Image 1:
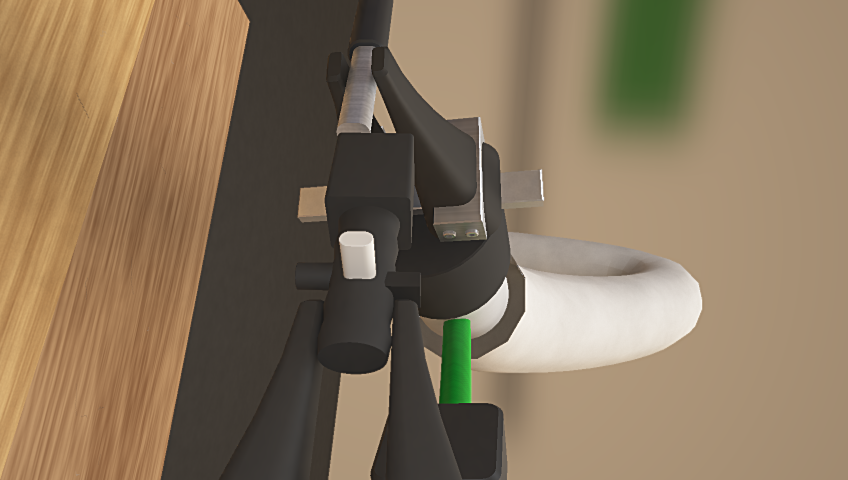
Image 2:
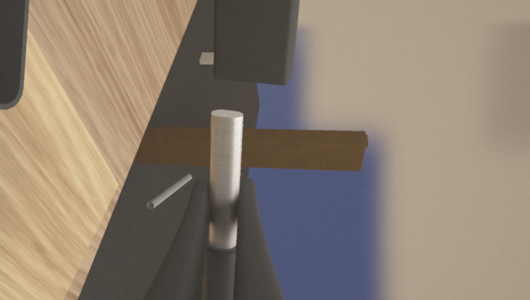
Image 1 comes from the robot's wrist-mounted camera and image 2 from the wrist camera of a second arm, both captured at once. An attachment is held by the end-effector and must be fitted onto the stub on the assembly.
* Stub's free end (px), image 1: (353, 132)
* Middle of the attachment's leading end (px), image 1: (377, 158)
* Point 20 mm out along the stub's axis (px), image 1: (344, 185)
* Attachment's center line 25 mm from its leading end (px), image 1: (368, 233)
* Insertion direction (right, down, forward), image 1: [0.01, -0.70, 0.72]
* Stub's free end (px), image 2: (227, 113)
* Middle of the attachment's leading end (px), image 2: (255, 75)
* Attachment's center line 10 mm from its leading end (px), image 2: (257, 32)
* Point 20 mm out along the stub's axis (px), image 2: (230, 31)
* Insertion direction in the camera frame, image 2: [-0.07, 0.92, 0.39]
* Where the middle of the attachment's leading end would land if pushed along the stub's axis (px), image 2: (252, 116)
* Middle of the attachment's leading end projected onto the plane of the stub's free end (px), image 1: (380, 133)
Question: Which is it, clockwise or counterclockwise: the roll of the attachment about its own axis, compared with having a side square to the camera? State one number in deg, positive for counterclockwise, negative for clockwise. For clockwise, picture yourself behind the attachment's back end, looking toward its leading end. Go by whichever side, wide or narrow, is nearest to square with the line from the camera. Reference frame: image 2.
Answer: -10.1
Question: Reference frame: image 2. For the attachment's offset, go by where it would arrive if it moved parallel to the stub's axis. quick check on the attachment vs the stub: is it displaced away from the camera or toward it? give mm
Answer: toward the camera, 1.4 mm
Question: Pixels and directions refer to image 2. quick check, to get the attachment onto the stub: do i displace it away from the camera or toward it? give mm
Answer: away from the camera, 1.4 mm
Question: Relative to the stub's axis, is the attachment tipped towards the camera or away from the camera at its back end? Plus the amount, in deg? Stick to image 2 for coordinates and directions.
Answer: 0.1° away
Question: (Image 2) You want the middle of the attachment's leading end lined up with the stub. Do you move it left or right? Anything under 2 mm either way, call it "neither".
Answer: Left
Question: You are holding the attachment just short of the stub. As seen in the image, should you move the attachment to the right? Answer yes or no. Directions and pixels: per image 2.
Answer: No
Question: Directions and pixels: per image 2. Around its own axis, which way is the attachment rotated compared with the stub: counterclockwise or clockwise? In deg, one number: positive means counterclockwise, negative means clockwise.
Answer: 0.0
